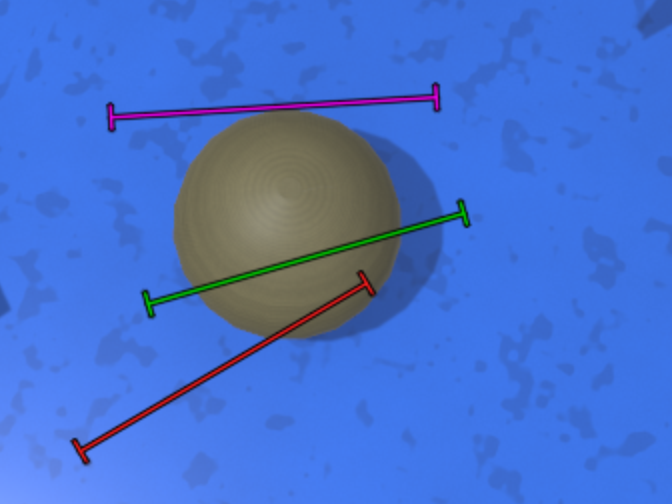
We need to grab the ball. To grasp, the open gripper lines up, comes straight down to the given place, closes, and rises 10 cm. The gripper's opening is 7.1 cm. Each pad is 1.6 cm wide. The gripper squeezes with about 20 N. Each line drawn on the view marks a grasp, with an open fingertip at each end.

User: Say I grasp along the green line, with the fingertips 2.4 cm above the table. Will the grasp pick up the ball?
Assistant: Yes
